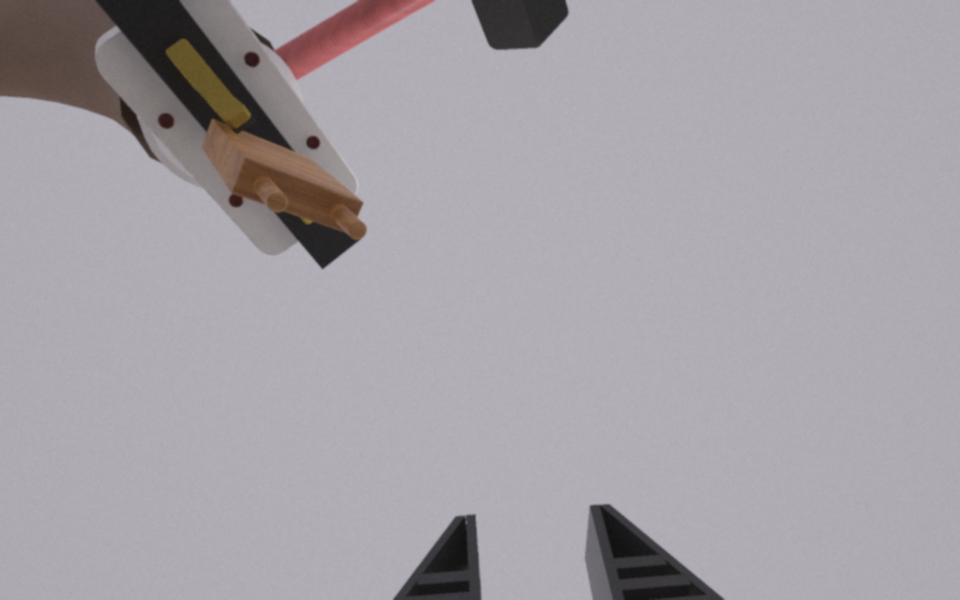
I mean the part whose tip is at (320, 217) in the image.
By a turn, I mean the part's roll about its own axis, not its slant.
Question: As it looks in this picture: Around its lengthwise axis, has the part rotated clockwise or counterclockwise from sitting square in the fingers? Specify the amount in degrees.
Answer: counterclockwise, 31 deg

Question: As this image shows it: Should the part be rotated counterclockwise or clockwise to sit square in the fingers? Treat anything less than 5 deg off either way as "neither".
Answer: clockwise

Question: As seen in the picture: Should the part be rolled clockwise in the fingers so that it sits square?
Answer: yes

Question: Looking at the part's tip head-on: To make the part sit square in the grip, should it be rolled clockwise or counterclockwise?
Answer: clockwise
